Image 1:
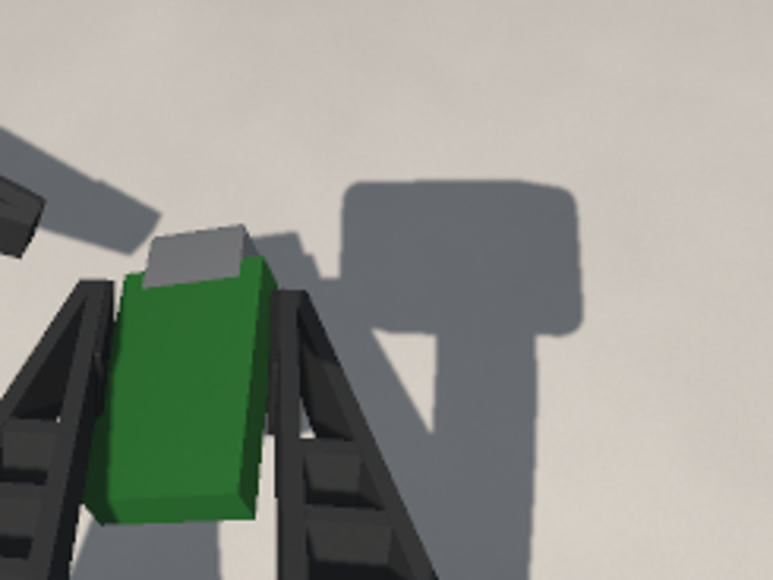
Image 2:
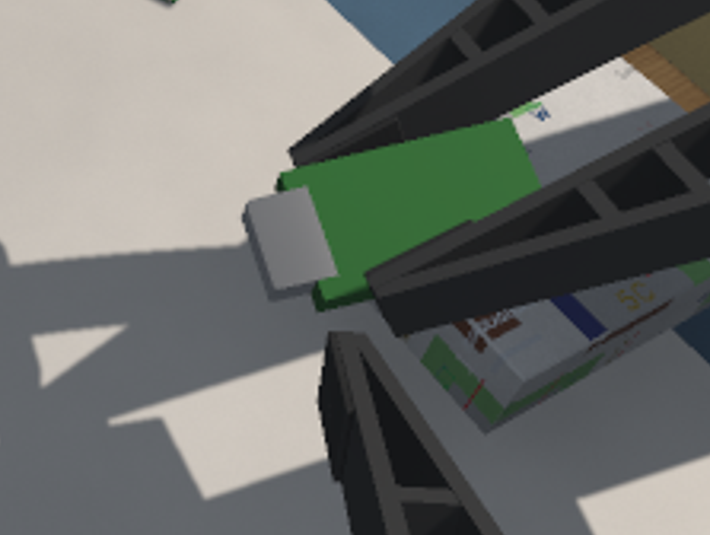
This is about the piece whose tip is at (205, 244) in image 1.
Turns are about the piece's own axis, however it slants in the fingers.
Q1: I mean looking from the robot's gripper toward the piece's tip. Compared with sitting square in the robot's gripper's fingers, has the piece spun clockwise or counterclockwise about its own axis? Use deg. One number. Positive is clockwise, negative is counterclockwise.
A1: -21

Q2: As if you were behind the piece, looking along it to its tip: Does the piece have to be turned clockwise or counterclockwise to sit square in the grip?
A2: clockwise

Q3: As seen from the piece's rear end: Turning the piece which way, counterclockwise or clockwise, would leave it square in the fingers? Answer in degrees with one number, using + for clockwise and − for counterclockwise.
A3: +21

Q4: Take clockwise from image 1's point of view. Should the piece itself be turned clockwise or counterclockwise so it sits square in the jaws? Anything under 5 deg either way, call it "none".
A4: clockwise
